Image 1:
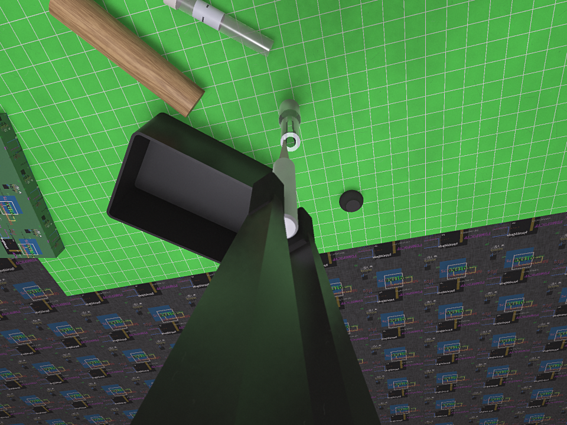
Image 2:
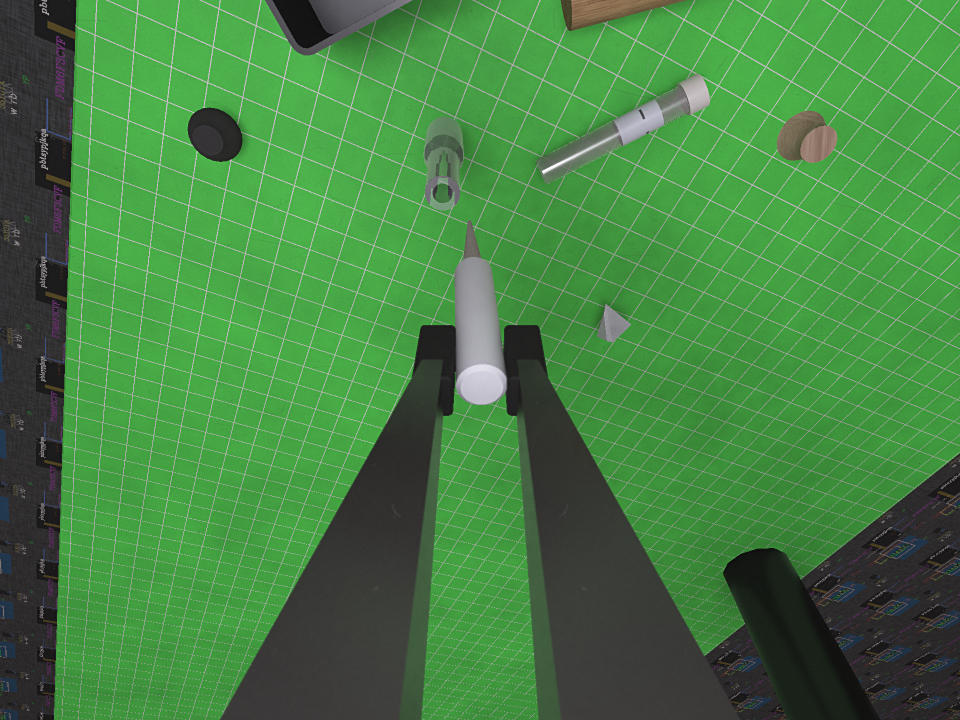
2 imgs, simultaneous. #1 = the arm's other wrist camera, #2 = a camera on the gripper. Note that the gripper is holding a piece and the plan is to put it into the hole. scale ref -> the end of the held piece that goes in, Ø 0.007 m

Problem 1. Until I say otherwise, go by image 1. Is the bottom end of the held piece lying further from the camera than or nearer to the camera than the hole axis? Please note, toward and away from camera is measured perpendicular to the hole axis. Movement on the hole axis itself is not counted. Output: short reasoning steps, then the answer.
Image 1: tip at [284, 140], hole at [290, 142]
Image 2: tip at [469, 221], hole at [442, 193]
Let g be the gap along the axis, d the offset away from image 1's camera, and s the offset to the right in image 1
s ≈ -3.9 mm
In image 1 it looks -1.0 mm out along the axis: 0.33 g + 0.95 d + 0.02 s = -1.0
In image 2 it looks 9.3 mm out along the axis: 0.32 g - 0.5 d + 0.81 s = 9.3
Solving: g = 24.3 mm, d = -9.4 mm
Final answer: nearer
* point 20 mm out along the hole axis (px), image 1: [290, 152]
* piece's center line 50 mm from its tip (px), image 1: [283, 174]
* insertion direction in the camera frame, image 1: [0.01, -0.52, 0.86]
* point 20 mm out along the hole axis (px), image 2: [441, 211]
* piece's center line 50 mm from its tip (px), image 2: [474, 286]
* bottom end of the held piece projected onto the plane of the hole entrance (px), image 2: [467, 198]
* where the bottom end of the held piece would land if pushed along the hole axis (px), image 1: [284, 128]
